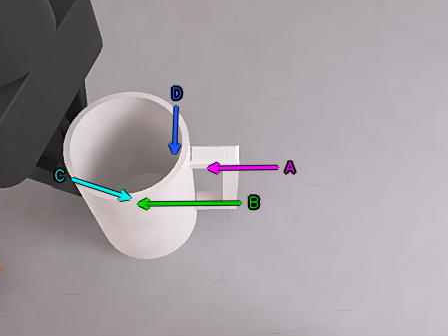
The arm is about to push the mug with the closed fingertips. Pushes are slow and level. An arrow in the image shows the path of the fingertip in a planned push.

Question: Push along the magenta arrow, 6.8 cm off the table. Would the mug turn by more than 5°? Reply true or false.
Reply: false
